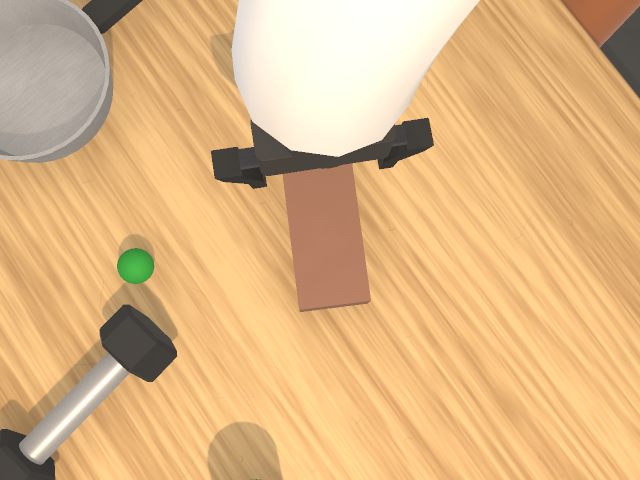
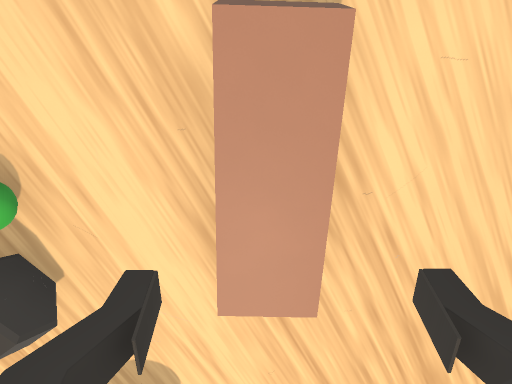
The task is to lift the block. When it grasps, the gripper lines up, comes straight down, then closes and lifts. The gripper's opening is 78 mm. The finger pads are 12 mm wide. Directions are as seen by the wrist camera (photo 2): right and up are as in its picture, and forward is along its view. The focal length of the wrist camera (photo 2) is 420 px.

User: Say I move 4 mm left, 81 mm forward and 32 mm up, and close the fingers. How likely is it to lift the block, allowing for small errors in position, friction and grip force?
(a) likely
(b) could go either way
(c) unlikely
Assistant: a

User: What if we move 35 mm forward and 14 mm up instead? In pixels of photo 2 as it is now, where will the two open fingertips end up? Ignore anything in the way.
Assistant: [180, 228] and [381, 227]

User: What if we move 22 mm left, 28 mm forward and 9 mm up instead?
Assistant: [117, 244] and [327, 243]

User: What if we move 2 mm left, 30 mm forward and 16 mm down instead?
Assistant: [171, 309] and [379, 308]

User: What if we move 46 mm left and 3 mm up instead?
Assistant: [9, 275] and [265, 274]

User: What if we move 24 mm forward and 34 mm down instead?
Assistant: [175, 365] and [390, 363]

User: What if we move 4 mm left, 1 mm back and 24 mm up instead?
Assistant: [145, 207] and [402, 206]
